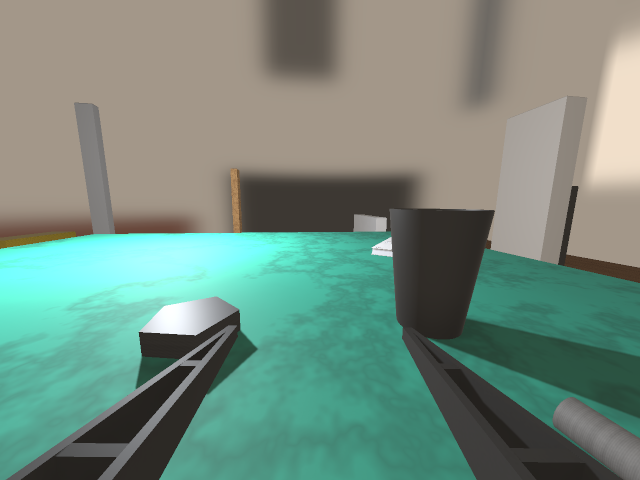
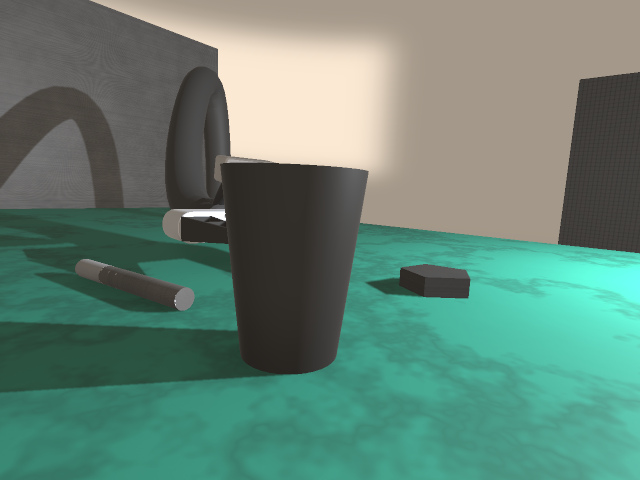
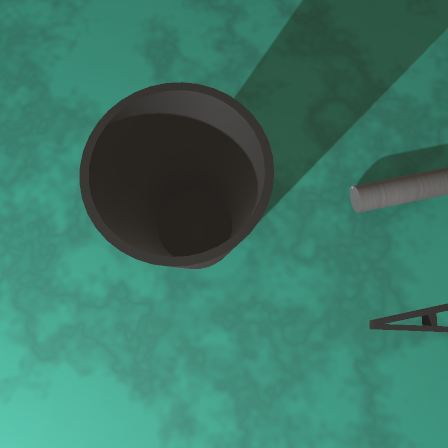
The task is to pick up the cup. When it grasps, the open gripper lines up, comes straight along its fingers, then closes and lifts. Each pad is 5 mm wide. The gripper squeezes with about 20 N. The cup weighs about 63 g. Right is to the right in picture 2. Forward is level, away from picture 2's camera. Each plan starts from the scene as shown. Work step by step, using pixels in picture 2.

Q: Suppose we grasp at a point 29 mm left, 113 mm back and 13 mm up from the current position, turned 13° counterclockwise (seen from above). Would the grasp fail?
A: Open fingertips: [203, 249] and [298, 237]
Their height above the table: 56 mm
Way in: clear.
The fingers overlap it by 7 mm from their tips.
They meet a corner or a slope.
That's too steep for friction to hold.
Answer: Yes

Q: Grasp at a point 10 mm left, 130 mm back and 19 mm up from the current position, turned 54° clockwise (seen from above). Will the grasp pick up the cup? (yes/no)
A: Open fingertips: [222, 232] and [362, 242]
Their height above the table: 62 mm
Way in: clear.
The fingers overlap it by 35 mm from their tips.
Width at the pads: 64 mm
Once gripped, the pads press on it about 5° from head-on.
Weight: about 63 g
Center of mass: [291, 266]
The pads can hold that.
Answer: yes
